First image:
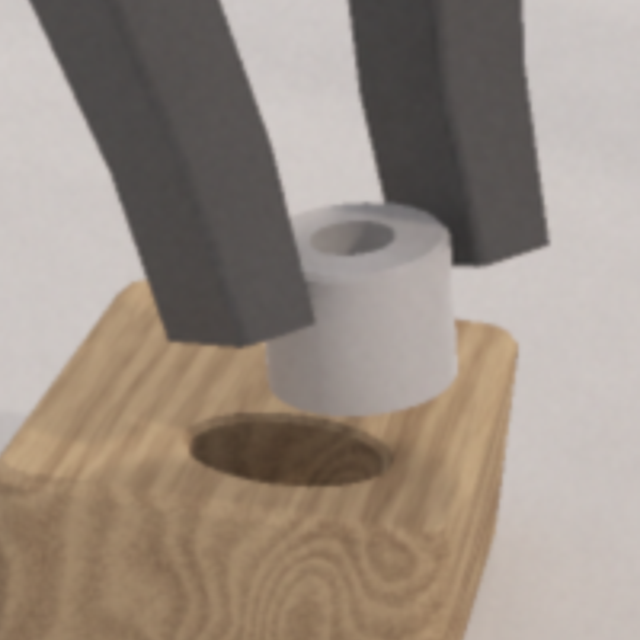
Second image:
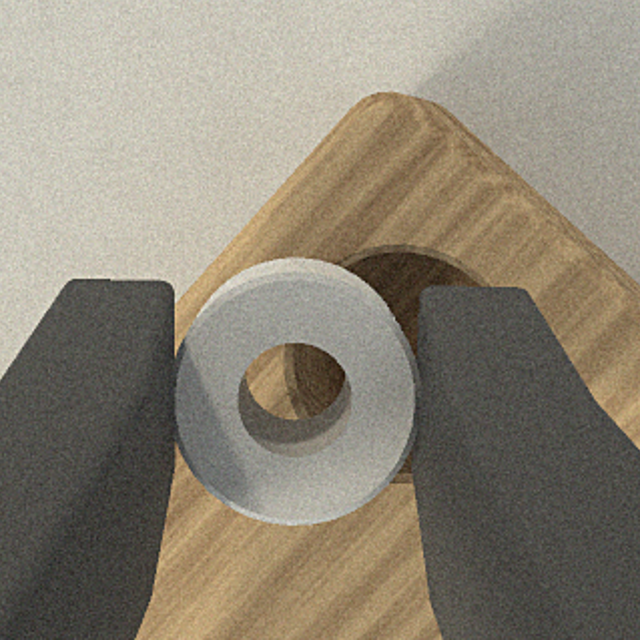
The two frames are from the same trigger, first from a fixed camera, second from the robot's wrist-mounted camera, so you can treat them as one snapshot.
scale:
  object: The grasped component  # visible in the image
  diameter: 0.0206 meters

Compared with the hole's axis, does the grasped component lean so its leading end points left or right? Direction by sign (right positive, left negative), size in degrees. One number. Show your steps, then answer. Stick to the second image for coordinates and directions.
Leading end at (295, 369)
10 mm back along its center line: (295, 387)
If it were straight, that would be at (271, 387)
The difference has a component of 23.5 px right
At about 11.46 px/mm, that's 23.5 / 11.46 = 2.1 mm
Its tail end leans asin(2.1 / 10) = 12° that way, so its leading end points left
So: -12
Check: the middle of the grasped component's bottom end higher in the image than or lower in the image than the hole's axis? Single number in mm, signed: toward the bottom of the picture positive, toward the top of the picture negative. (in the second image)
-0.4
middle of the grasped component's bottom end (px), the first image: (362, 373)
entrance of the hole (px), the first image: (287, 448)
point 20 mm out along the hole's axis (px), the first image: (304, 274)
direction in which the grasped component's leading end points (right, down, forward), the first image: [0.13, 0.89, 0.45]
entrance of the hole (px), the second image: (400, 364)
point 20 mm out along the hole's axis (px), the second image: (367, 400)
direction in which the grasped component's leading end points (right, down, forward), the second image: [0.00, 0.00, 1.00]
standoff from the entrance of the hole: 7.8 mm
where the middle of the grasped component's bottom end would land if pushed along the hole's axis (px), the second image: (312, 357)
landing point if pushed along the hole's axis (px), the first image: (355, 440)
